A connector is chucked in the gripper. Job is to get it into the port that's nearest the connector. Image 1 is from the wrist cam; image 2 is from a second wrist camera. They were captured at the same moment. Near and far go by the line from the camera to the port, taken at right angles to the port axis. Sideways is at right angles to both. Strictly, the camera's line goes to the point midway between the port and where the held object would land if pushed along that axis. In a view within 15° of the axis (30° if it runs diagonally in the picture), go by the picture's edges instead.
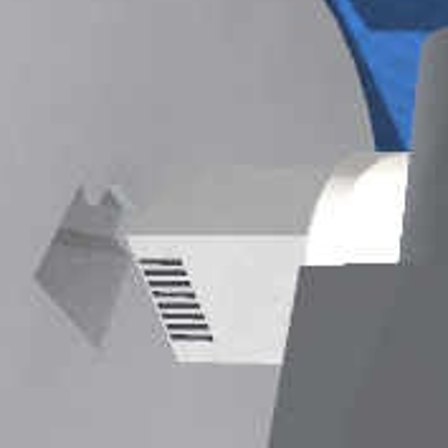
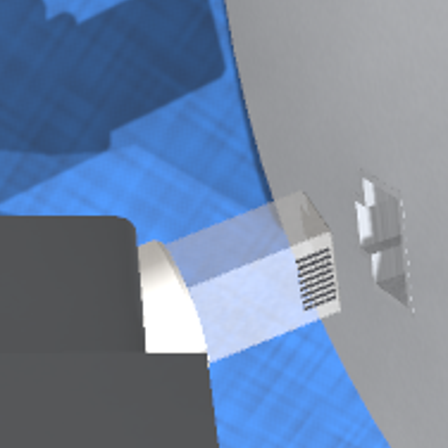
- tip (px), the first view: (172, 263)
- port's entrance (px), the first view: (89, 268)
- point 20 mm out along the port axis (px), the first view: (333, 314)
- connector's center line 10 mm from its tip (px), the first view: (291, 264)
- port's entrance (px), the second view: (385, 242)
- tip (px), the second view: (323, 250)
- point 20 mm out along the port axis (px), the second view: (201, 302)
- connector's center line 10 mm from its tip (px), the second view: (230, 287)
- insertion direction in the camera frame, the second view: [0.94, -0.31, 0.15]
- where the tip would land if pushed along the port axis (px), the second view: (377, 232)
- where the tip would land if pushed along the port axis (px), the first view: (102, 251)

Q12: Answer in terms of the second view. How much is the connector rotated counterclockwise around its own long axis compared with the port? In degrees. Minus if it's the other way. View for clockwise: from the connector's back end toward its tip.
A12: -19

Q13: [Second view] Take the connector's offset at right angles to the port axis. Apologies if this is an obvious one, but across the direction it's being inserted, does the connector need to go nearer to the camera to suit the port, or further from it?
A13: nearer

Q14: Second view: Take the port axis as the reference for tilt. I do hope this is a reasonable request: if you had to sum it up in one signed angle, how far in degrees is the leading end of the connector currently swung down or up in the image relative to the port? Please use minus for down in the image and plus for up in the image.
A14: +4°

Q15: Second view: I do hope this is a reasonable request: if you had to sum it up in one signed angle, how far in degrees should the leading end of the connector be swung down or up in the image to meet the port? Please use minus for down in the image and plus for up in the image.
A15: -4°

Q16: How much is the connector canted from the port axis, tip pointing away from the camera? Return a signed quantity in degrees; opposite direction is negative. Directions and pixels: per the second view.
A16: -8

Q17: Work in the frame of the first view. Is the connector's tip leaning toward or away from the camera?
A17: It's leaning away from the camera.

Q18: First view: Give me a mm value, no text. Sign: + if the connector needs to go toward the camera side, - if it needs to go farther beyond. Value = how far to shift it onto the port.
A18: 1

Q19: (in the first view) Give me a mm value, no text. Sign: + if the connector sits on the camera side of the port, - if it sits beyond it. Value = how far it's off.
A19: -1
